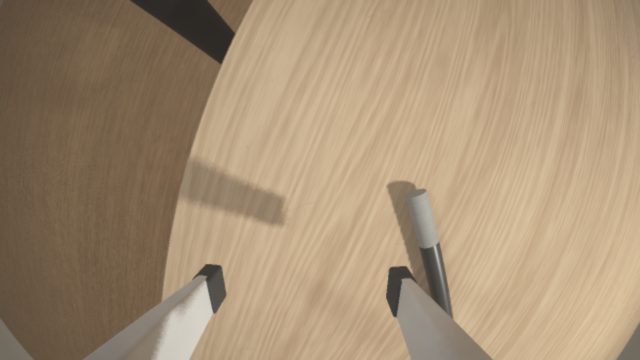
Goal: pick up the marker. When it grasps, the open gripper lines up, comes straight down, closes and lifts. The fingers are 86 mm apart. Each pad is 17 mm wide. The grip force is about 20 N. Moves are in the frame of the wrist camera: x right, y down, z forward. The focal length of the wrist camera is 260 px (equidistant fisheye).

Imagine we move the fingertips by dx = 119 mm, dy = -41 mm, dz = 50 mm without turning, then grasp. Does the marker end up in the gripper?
No.

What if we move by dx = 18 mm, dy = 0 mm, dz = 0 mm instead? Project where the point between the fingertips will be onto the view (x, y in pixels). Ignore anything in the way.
(339, 285)

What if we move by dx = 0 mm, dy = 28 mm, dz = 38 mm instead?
(308, 301)

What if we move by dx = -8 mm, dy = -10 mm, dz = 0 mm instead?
(287, 267)

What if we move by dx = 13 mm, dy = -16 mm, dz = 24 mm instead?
(328, 244)

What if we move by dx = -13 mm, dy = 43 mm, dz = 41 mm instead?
(289, 316)

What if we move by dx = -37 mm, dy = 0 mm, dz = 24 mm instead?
(246, 267)
